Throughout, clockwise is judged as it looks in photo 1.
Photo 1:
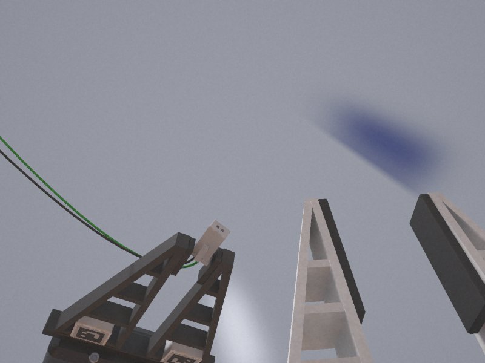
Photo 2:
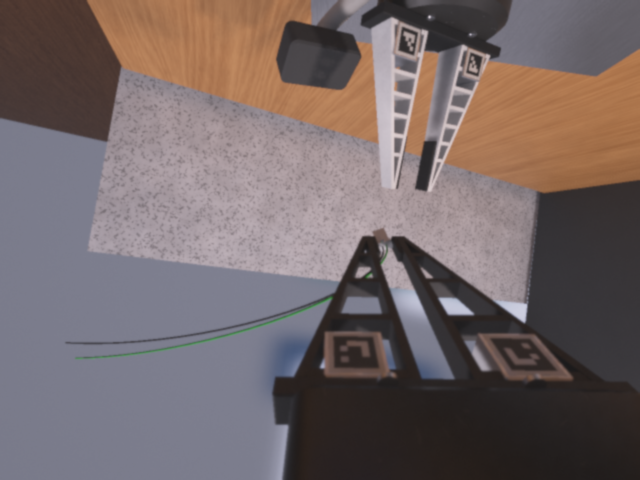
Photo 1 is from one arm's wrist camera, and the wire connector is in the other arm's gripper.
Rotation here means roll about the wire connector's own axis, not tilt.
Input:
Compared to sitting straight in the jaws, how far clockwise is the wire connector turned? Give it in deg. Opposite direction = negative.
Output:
22
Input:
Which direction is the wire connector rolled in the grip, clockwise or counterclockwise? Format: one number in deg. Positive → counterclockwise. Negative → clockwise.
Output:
-22
